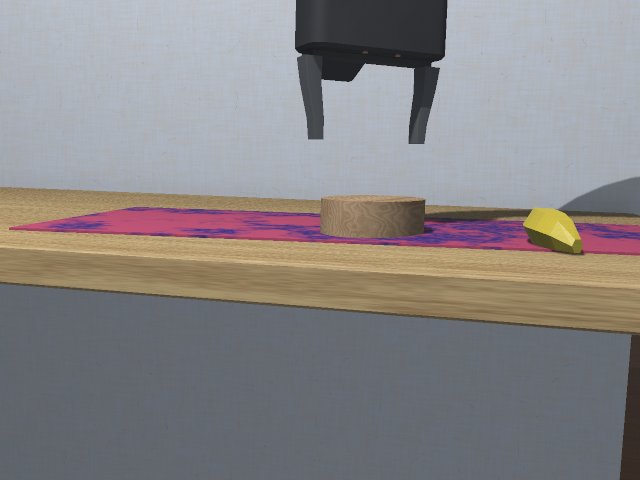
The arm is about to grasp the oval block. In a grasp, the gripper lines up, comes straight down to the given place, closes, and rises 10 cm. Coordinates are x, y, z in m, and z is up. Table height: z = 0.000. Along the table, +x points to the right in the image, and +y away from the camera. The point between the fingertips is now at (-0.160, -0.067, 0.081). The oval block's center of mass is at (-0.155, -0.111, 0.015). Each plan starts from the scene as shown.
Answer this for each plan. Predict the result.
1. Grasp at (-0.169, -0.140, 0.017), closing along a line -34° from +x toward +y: It's held firmly, and lifts cleanly.
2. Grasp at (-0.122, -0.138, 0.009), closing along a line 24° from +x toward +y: A finger hits the oval block on the way in.
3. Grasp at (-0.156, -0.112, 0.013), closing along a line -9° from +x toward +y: It's held firmly, and lifts cleanly.
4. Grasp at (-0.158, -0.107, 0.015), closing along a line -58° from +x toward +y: A finger hits the oval block on the way in.
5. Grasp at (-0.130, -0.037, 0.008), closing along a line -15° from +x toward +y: The fingers miss it, and close on air.
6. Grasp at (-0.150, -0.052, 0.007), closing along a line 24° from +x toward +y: A finger catches its edge, and pushes it aside.
